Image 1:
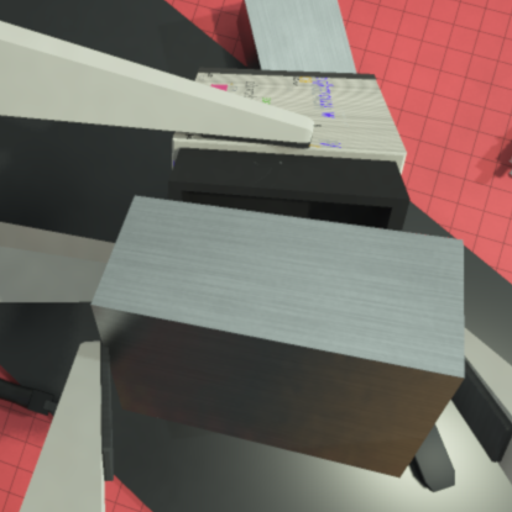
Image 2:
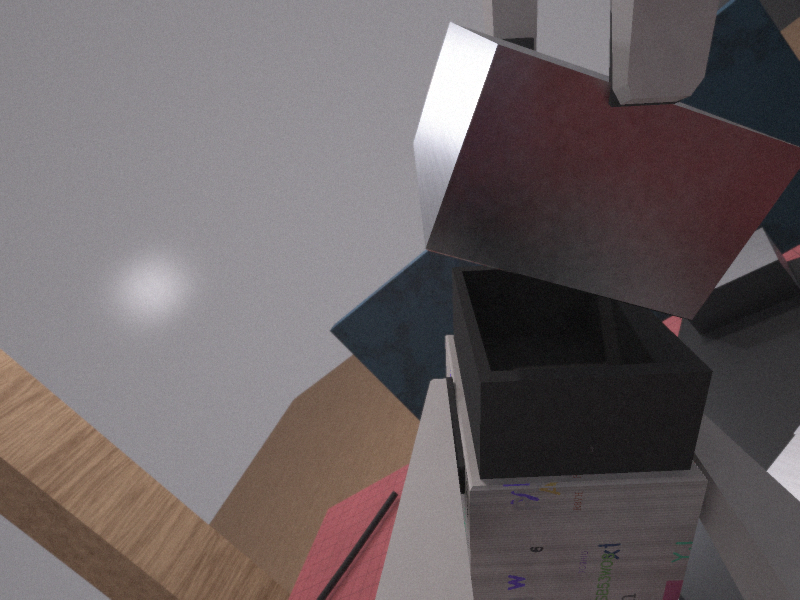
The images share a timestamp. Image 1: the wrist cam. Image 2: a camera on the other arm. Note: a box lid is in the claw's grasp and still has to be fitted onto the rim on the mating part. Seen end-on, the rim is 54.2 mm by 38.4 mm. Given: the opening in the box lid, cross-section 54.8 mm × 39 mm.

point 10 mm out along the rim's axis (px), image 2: (554, 263)
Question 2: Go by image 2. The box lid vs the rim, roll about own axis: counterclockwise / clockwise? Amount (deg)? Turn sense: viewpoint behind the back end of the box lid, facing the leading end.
counterclockwise, 2°
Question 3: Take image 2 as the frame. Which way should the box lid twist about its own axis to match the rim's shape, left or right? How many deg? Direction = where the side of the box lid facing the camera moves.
left, 2°
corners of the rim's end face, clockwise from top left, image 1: (168, 180), (410, 199), (374, 333), (164, 308)
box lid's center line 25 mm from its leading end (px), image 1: (257, 386)
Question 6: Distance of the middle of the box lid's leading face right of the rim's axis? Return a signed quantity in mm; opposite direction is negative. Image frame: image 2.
-7.1
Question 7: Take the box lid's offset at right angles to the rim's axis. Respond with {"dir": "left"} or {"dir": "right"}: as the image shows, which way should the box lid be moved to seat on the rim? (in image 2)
{"dir": "right"}
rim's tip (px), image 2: (551, 307)
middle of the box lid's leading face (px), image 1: (278, 282)
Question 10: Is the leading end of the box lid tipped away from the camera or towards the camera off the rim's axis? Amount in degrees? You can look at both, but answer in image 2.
away, 1°
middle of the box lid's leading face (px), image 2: (521, 213)
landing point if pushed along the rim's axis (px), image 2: (517, 308)
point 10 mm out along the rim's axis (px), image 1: (274, 281)
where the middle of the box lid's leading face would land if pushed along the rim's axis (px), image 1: (278, 233)
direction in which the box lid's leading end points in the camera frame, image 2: [-0.29, 0.82, 0.49]
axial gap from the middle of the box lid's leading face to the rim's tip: 21.1 mm
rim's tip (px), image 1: (274, 259)
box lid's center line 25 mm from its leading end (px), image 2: (578, 84)
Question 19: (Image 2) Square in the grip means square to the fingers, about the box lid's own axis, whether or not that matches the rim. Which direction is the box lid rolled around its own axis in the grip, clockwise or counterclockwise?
counterclockwise
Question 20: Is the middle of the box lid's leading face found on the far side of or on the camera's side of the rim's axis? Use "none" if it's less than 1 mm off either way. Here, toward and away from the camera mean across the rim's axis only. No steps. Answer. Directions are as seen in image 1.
camera's side
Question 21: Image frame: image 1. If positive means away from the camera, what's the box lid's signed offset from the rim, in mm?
-7.3 mm
